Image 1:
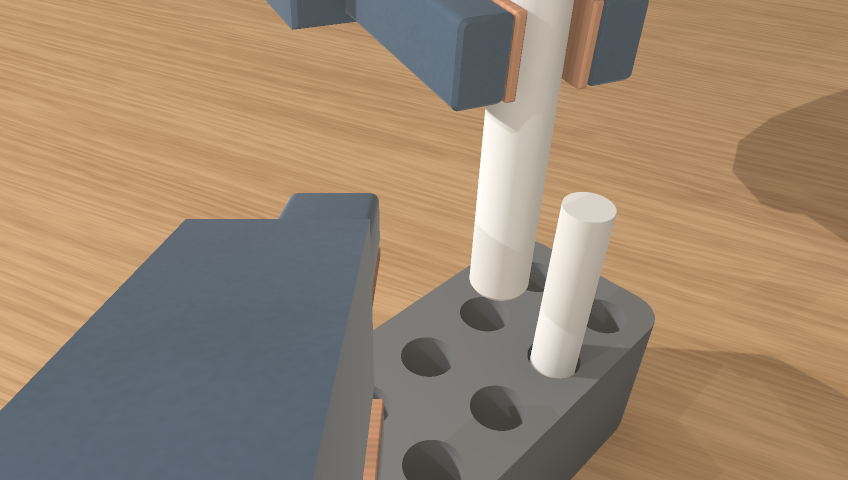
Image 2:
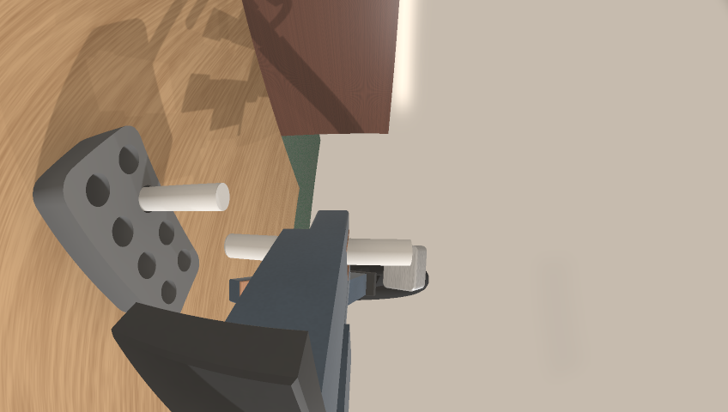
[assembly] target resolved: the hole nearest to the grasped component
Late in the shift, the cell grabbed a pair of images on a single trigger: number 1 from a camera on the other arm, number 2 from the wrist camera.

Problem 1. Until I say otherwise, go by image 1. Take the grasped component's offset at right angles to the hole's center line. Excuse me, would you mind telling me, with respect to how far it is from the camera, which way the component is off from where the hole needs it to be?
Too near the camera

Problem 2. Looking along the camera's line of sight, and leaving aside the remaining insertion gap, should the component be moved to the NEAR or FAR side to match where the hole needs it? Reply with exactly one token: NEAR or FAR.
FAR

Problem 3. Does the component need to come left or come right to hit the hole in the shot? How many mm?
Right, 4.7 mm

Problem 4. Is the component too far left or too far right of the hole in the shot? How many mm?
Left, 4.7 mm
